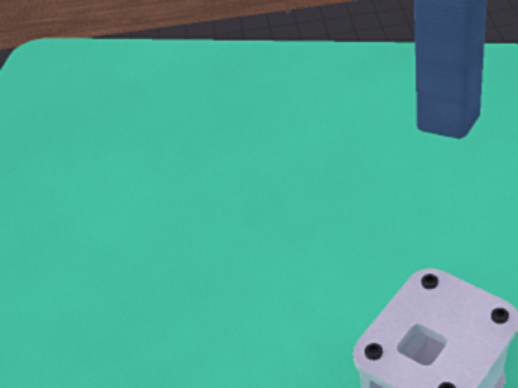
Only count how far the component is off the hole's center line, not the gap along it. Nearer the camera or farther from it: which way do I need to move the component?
Nearer the camera.
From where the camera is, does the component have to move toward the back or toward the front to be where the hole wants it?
front
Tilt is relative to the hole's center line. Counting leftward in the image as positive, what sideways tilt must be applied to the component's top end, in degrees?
-3°
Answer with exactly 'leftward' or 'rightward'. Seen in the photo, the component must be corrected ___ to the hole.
leftward
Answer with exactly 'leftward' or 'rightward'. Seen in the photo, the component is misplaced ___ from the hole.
rightward
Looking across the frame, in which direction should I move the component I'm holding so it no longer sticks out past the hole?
To the left.
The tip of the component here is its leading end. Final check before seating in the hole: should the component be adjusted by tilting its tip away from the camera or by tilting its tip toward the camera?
It should be adjusted by tilting its tip 6° away from the camera.
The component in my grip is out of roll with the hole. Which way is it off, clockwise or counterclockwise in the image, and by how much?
Counterclockwise, by 9°.
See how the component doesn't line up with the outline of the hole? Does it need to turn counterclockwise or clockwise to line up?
clockwise
